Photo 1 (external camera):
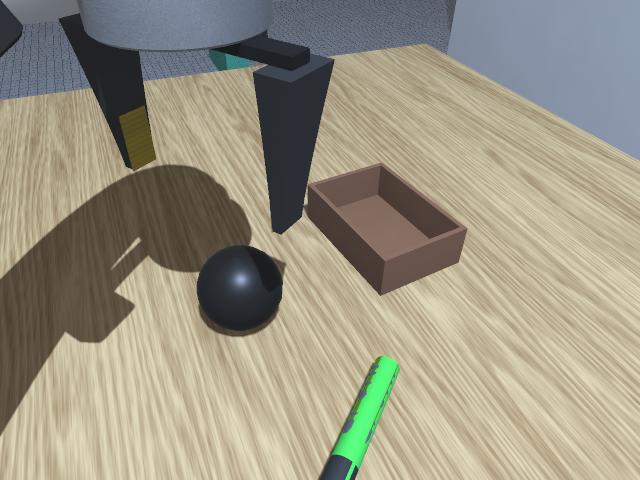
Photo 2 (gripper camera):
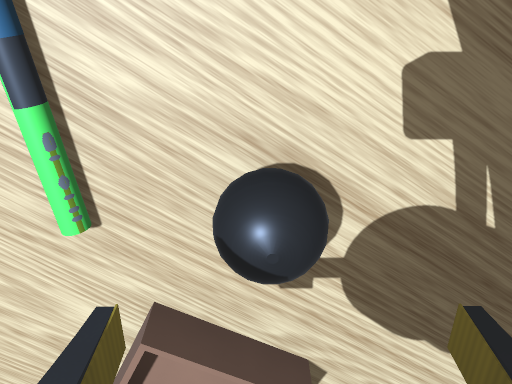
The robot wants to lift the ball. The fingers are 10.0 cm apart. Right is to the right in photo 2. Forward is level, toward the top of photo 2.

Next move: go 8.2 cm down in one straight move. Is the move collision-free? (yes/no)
yes
